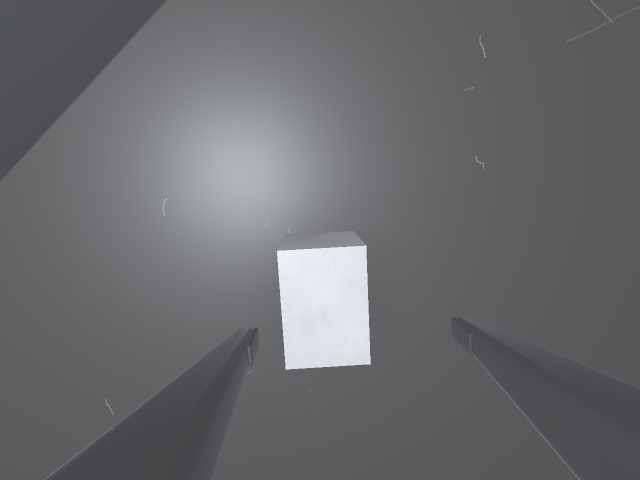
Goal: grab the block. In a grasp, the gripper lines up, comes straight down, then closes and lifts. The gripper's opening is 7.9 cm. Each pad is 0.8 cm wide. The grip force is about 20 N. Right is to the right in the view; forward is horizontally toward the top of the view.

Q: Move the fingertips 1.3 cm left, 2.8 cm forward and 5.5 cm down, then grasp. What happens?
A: It's held firmly, and lifts cleanly.

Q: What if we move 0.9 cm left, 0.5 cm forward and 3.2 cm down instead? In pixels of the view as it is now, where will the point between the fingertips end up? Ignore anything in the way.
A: (329, 295)

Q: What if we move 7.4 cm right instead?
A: (534, 329)
